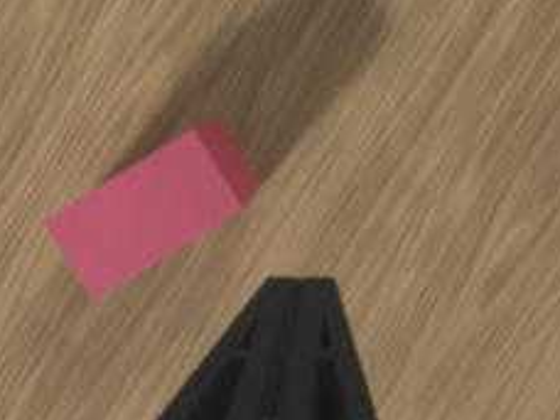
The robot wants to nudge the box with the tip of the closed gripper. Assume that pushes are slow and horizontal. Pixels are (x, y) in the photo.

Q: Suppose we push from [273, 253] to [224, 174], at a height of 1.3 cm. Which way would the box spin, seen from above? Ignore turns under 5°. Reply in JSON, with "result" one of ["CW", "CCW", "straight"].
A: {"result": "CCW"}

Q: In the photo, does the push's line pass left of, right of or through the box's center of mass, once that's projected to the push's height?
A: Right of it

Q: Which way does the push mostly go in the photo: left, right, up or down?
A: up
